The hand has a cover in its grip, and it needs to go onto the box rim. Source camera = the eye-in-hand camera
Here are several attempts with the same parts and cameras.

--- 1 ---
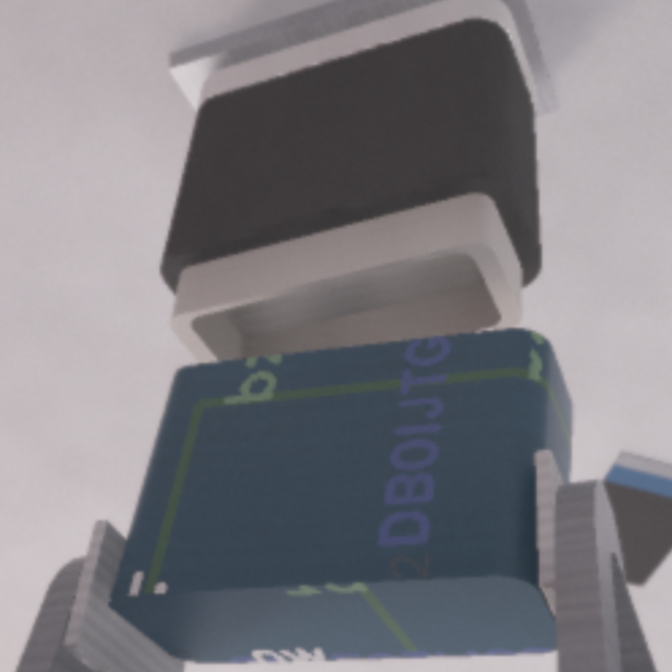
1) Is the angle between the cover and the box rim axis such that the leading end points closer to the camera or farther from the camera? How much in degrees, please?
4° closer

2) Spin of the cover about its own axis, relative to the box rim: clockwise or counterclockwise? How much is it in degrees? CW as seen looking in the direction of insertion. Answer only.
3° clockwise

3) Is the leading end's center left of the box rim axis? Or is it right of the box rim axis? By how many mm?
4.4 mm right
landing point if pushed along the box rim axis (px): [377, 316]
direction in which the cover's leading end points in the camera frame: [0.08, -0.83, 0.55]
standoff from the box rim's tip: 13.3 mm

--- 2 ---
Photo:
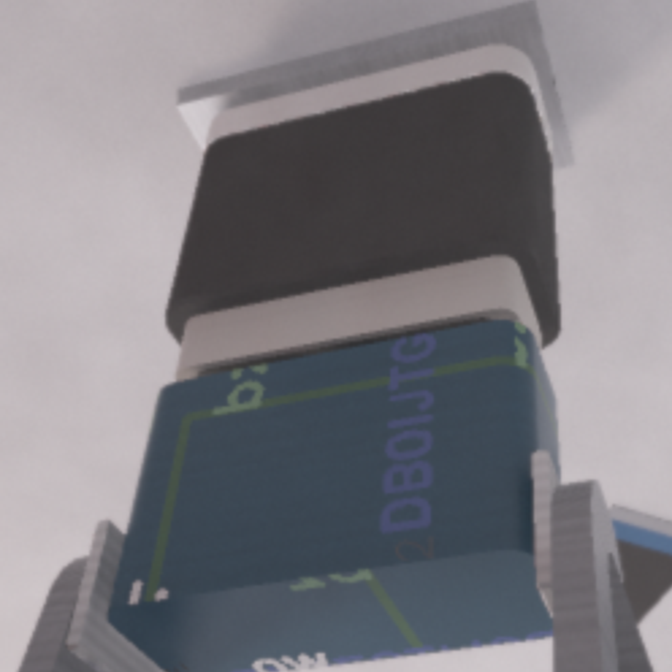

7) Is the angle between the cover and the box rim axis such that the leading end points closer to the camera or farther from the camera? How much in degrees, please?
0°

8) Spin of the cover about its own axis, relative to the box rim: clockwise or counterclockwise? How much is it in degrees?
0°

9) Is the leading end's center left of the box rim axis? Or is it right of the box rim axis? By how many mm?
0.1 mm right
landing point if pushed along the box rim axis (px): [359, 380]
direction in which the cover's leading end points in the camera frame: [0.00, -0.79, 0.61]
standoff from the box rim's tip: 3.4 mm

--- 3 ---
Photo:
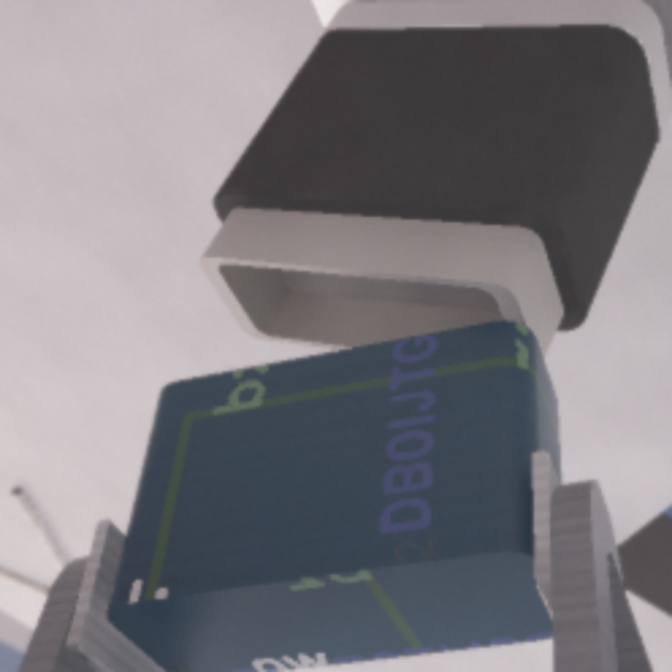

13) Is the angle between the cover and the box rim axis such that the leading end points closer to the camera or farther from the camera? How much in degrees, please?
13° farther

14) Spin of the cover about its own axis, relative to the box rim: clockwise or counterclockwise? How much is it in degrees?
0°

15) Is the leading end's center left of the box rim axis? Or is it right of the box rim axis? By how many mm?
4.6 mm right
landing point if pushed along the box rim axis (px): [386, 346]
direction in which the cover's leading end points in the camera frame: [0.01, -0.80, 0.61]
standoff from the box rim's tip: 9.2 mm

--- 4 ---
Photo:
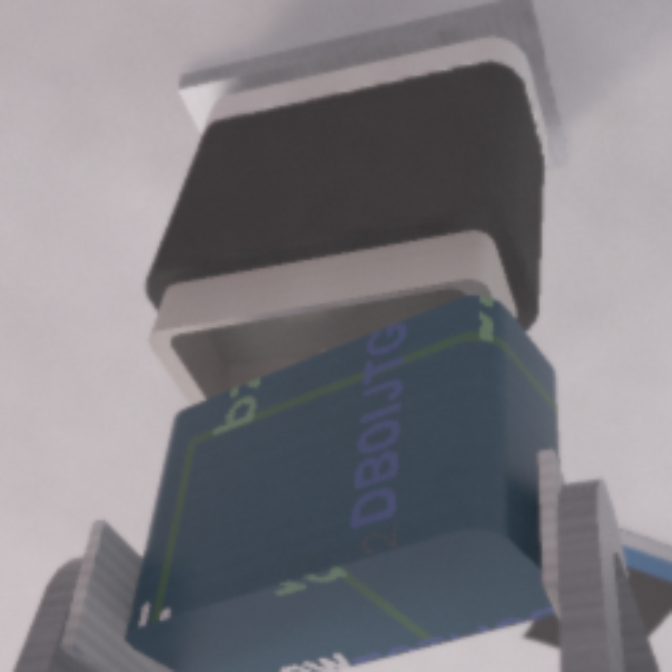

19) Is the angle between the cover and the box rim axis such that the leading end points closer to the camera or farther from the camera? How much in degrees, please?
3° closer

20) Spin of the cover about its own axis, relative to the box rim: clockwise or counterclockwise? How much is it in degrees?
14° counterclockwise

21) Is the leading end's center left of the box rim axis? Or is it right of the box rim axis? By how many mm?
4.9 mm right
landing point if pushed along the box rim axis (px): [364, 369]
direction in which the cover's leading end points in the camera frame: [0.01, -0.80, 0.61]
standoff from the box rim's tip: 5.6 mm

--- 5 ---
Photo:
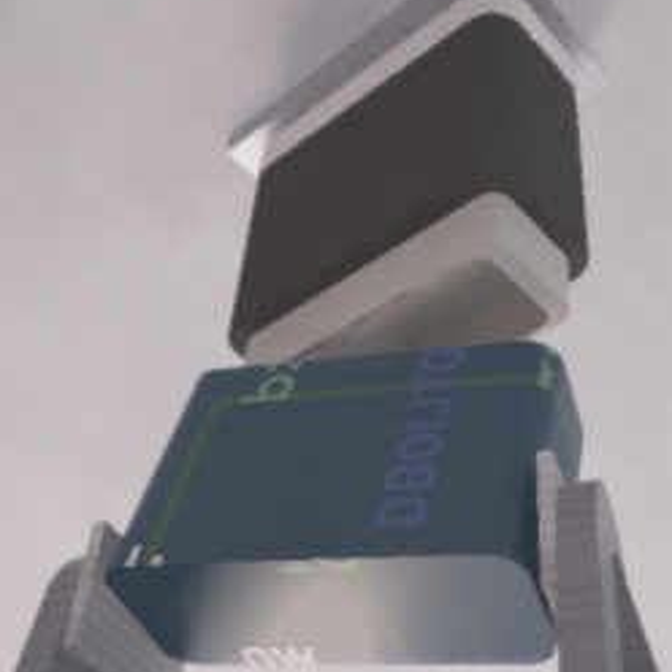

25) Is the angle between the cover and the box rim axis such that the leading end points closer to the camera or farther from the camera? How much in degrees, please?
4° farther

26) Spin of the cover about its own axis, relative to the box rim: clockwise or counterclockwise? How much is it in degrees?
23° clockwise

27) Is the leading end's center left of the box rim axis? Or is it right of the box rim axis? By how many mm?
0.8 mm left
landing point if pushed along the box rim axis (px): [390, 366]
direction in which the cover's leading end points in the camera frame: [0.16, -0.73, 0.67]
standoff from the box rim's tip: 7.7 mm

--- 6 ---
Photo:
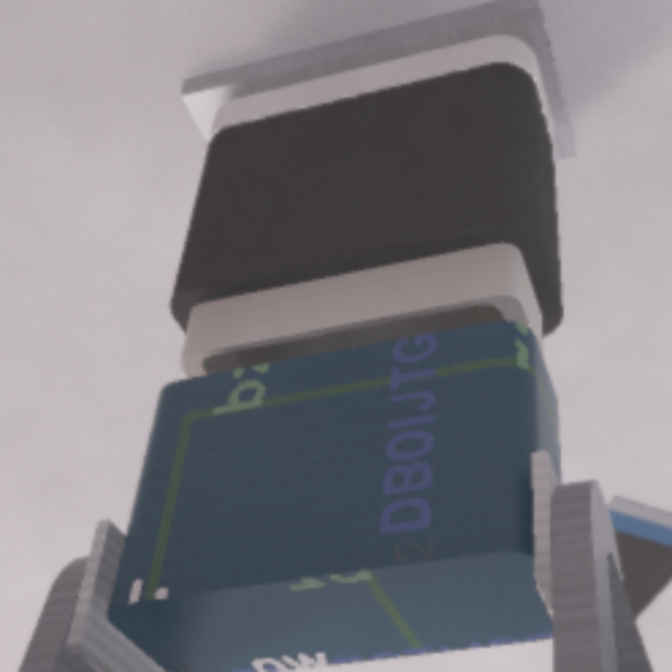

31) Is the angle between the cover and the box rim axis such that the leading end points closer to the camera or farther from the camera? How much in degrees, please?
0°

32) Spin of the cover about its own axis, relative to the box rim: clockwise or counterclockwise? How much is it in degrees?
0°

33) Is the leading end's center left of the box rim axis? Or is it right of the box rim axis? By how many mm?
0.0 mm
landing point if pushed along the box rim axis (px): [361, 367]
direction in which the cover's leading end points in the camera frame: [0.01, -0.80, 0.61]
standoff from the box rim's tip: 5.6 mm

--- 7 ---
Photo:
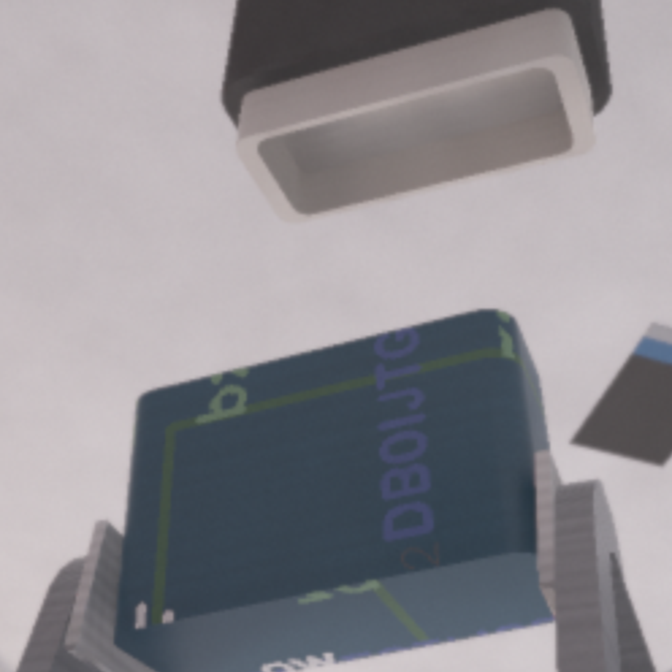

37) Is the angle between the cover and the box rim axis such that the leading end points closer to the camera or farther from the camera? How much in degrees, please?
0°

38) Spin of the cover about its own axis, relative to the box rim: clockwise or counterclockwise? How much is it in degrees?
2° clockwise

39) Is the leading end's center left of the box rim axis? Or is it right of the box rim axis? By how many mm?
8.5 mm left
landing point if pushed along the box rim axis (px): [351, 216]
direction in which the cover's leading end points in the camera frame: [-0.09, -0.84, 0.53]
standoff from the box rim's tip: 31.3 mm

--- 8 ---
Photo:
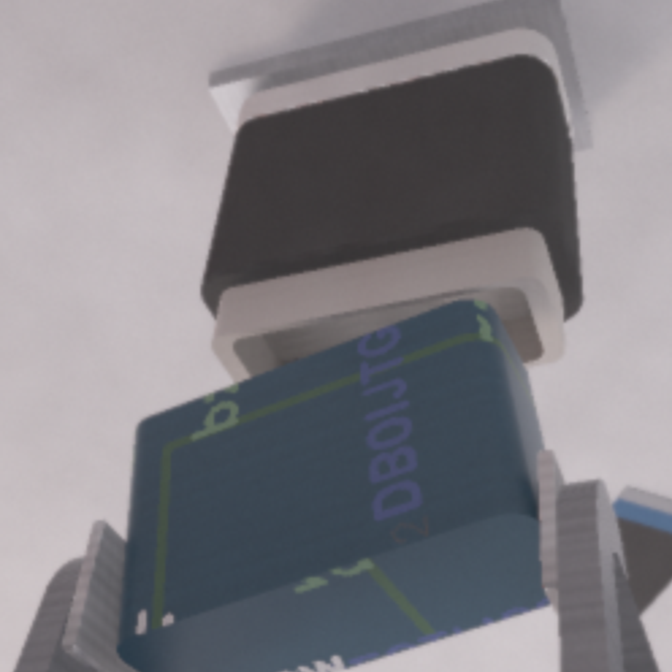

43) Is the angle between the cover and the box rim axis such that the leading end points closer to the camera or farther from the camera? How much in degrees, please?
3° farther

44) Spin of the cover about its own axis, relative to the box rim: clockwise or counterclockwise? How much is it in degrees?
5° counterclockwise

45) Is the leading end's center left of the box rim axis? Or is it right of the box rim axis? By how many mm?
6.6 mm left
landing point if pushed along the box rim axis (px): [339, 347]
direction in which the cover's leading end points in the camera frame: [-0.13, -0.76, 0.63]
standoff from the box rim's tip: 10.4 mm
